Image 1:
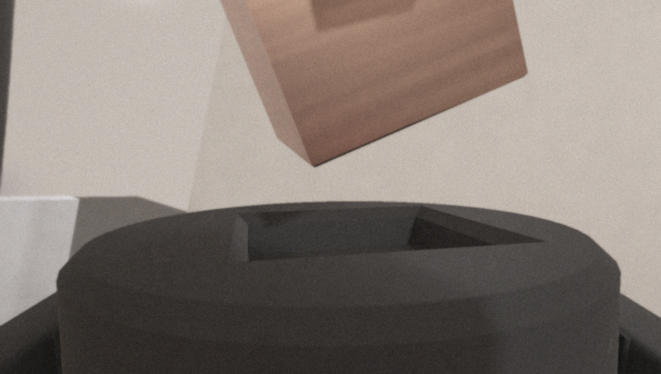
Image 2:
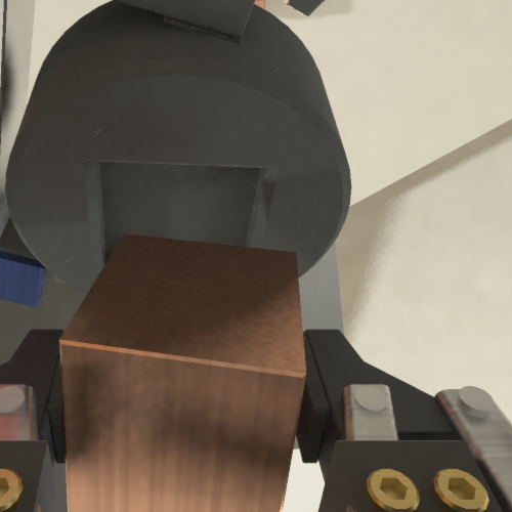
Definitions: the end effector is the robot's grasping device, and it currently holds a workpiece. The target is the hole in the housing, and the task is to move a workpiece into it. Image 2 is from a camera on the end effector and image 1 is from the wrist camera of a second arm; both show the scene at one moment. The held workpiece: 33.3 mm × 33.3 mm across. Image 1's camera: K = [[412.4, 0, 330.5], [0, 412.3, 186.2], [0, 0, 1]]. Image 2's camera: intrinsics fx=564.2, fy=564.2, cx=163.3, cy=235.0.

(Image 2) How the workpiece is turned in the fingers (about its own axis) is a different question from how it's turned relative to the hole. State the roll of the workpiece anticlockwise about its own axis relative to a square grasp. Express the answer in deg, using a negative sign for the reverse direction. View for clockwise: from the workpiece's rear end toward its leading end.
-2

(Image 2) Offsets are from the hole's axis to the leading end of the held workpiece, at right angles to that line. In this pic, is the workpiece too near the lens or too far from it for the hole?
Too far

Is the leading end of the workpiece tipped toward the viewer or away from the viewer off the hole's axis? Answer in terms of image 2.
away

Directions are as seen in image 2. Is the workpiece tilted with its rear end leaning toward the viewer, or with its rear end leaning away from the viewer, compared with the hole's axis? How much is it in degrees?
toward, 23°

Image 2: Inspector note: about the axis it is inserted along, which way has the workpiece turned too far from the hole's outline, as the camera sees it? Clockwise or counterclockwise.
counterclockwise

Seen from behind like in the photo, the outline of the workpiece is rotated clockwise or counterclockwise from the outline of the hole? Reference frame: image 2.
counterclockwise

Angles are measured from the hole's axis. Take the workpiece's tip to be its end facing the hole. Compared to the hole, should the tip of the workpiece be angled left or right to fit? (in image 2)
Left.

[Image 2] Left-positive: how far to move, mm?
5.3 mm
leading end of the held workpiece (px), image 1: [380, 114]
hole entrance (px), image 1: [357, 224]
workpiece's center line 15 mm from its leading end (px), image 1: [351, 26]
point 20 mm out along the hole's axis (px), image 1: [355, 97]
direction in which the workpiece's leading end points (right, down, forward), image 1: [0.35, 0.89, 0.30]
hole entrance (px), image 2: [176, 231]
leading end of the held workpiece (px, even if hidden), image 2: [202, 315]
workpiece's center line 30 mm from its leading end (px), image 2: [180, 415]
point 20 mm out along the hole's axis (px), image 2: [175, 305]
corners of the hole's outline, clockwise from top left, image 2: [94, 167], [267, 174], [244, 283], [102, 278]
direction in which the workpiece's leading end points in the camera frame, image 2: [0.18, -0.40, 0.90]
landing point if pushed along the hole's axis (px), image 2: [200, 250]
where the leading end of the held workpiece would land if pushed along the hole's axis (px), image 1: [380, 217]

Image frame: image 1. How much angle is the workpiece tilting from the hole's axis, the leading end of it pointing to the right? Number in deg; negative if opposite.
18

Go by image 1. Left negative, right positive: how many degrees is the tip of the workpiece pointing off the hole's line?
18°

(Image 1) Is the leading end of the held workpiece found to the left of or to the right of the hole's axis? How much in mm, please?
right, 4.0 mm
